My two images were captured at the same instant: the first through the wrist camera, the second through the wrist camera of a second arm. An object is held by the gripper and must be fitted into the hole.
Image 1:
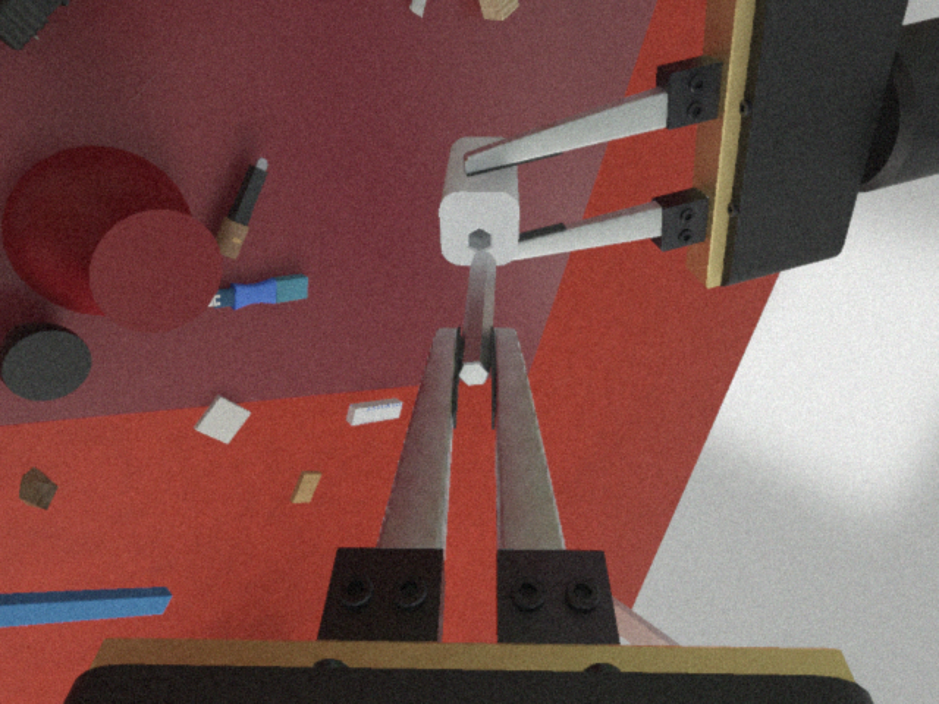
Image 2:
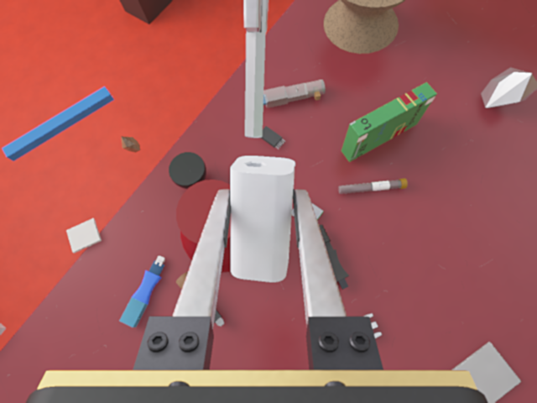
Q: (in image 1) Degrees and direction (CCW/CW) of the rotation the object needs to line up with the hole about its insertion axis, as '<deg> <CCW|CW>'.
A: 21 CCW
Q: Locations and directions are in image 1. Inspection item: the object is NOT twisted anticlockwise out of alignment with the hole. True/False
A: True
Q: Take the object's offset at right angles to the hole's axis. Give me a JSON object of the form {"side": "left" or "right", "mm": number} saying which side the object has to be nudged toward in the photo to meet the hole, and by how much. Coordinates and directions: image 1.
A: {"side": "left", "mm": 1.6}
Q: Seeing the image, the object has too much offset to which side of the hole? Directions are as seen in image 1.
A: The right
